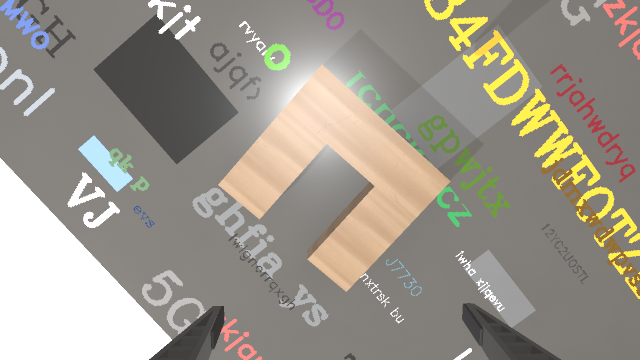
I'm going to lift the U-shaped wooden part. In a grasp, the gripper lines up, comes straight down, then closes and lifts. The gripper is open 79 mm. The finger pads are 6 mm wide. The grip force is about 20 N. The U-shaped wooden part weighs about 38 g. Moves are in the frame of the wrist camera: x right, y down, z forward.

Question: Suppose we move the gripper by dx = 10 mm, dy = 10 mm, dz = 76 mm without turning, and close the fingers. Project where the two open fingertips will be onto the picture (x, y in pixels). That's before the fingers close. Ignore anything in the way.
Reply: (276, 291) and (437, 289)

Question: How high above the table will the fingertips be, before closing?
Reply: 10 mm

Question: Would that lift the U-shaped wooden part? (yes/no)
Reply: no

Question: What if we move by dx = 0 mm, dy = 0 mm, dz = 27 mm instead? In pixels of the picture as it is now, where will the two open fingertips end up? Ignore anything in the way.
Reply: (238, 294) and (442, 292)

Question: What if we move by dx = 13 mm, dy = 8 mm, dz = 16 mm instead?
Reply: (267, 322) and (484, 320)

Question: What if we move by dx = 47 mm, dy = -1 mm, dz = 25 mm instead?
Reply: (359, 293) and (564, 291)
